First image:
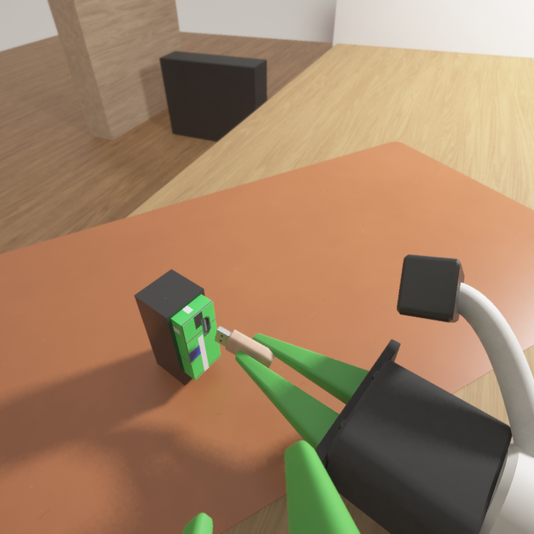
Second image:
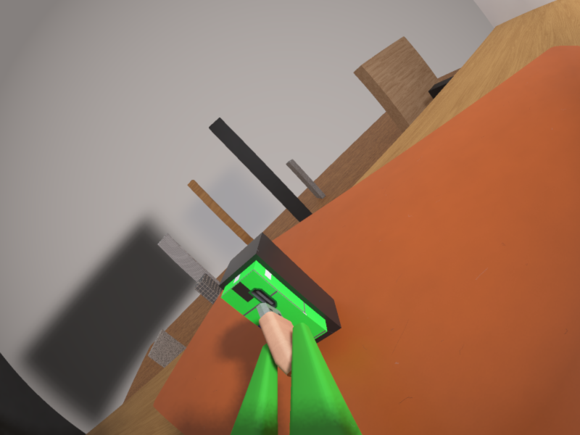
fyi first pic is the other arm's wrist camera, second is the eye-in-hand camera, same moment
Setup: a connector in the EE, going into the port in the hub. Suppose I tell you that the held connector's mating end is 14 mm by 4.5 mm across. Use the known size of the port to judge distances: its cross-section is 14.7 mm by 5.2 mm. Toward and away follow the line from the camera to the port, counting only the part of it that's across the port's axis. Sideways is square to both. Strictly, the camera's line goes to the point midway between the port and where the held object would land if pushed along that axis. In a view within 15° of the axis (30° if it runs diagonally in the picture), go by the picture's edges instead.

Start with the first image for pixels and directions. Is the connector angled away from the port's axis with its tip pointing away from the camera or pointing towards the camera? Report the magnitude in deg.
20° towards
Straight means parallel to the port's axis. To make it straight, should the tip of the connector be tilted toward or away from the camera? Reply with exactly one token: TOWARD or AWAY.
AWAY
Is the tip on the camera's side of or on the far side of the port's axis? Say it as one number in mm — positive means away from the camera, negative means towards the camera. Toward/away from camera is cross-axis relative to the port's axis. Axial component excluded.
3.1
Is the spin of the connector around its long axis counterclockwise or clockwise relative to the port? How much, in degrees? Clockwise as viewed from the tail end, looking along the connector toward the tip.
0°
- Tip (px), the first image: (217, 332)
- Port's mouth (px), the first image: (206, 325)
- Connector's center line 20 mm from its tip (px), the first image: (244, 348)
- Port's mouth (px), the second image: (264, 298)
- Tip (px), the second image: (269, 309)
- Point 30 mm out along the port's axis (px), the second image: (258, 342)
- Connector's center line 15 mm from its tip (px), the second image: (279, 331)
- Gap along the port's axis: 7.6 mm
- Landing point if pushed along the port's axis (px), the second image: (270, 300)
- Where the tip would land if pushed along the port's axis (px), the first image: (208, 326)
